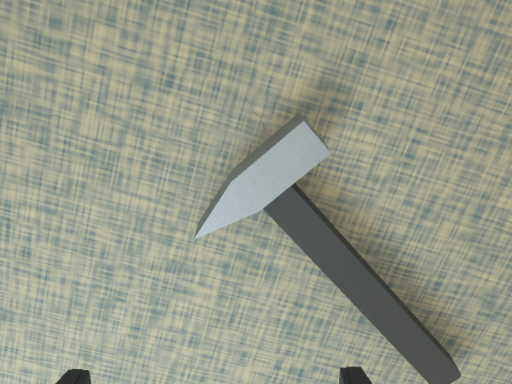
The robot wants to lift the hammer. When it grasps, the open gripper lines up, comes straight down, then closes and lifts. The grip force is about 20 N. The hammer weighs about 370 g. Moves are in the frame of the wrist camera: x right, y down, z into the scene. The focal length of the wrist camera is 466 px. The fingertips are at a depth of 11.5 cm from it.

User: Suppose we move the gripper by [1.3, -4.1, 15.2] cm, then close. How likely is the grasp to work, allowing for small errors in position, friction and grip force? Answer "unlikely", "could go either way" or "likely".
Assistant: could go either way

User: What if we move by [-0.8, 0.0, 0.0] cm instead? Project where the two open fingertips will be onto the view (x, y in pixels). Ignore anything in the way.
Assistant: [58, 380] and [305, 378]
